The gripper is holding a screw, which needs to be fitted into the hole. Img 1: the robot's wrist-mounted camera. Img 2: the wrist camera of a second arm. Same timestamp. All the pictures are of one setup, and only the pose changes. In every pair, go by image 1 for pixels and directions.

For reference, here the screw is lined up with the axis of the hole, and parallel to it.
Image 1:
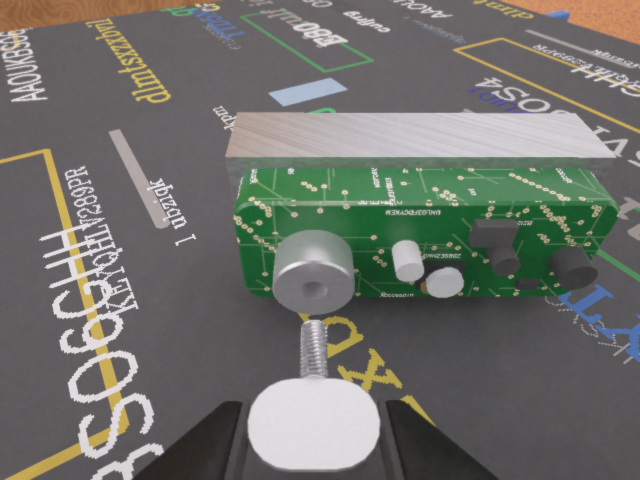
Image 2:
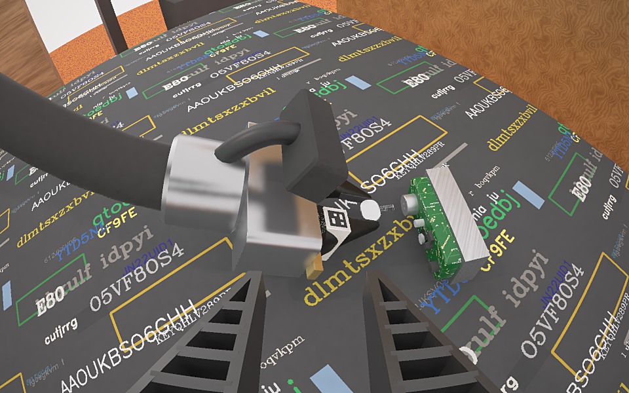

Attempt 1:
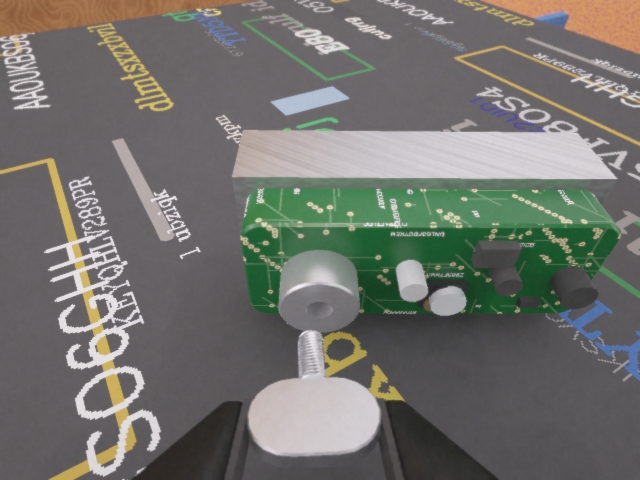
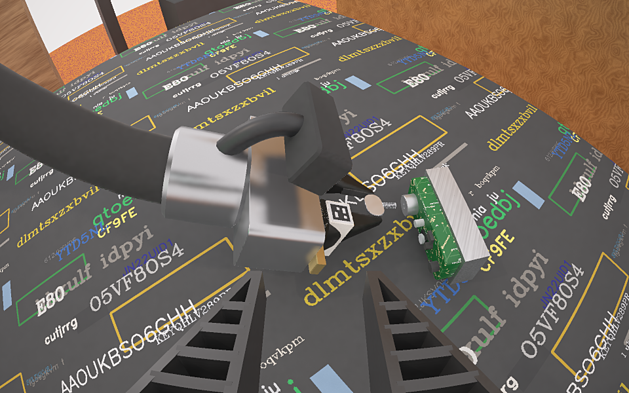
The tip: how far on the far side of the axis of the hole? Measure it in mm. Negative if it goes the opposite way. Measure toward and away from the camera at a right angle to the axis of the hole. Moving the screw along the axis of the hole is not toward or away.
0.2
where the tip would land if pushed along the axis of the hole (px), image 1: [310, 310]

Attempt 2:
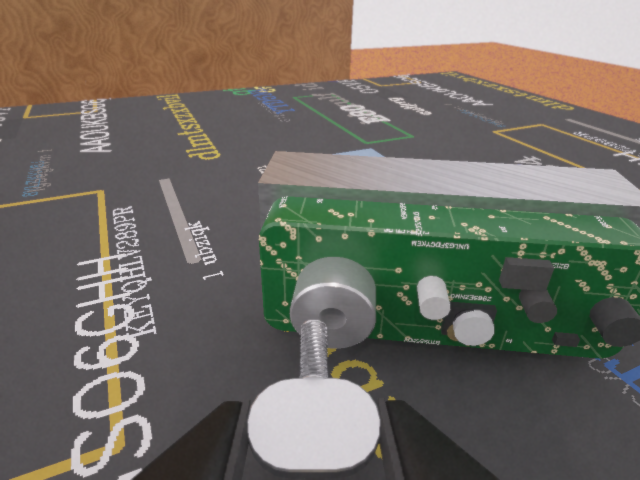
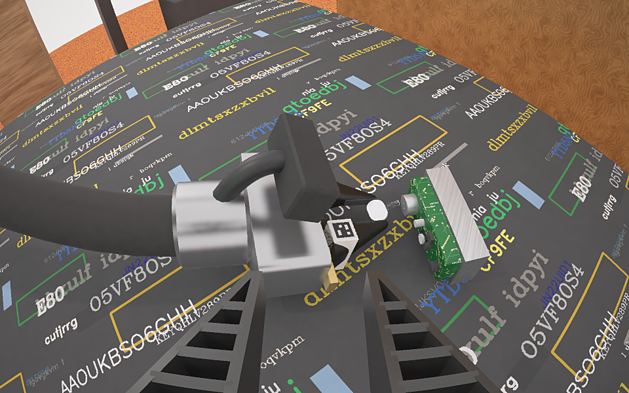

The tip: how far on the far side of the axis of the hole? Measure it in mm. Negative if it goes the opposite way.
-0.3
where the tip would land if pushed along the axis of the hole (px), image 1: [315, 315]

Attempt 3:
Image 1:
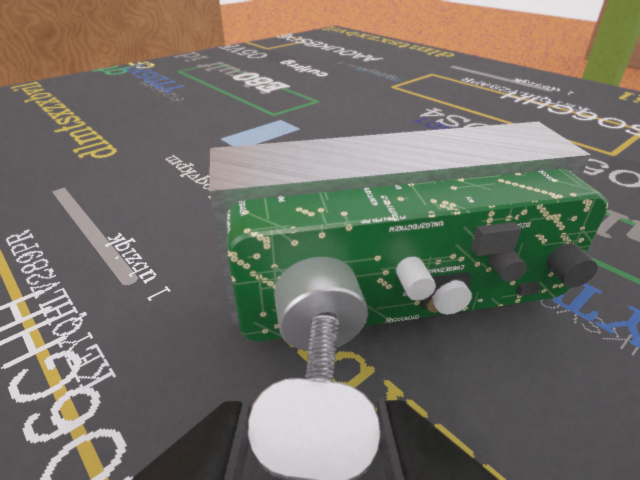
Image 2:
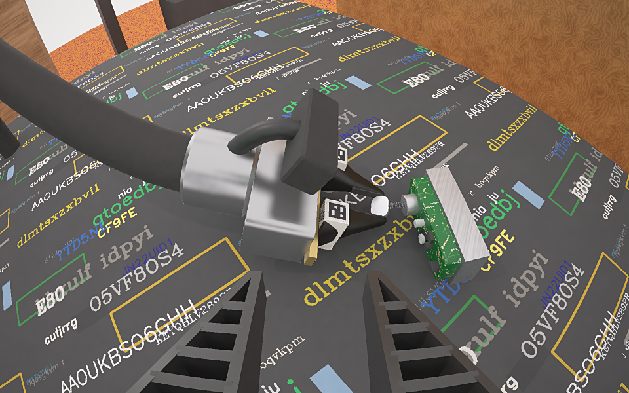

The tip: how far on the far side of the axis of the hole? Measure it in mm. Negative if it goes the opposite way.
-1.7
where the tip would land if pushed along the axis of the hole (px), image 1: [324, 316]

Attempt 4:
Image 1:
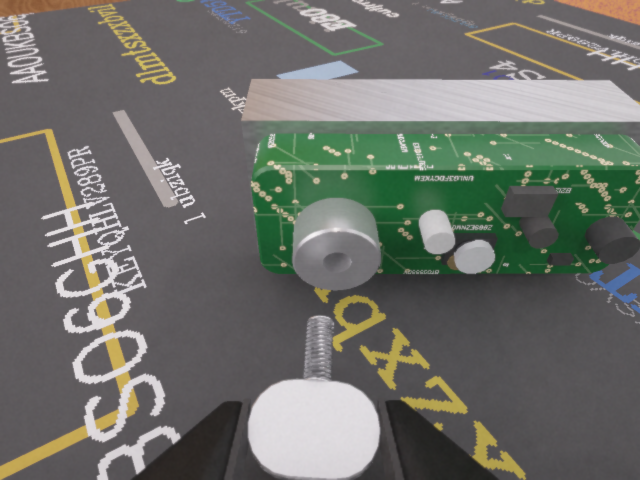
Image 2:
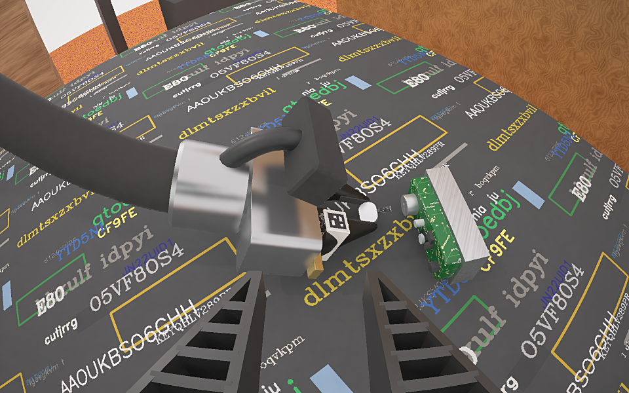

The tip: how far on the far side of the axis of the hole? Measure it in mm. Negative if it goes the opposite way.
5.7
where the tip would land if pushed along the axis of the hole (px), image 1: [320, 283]
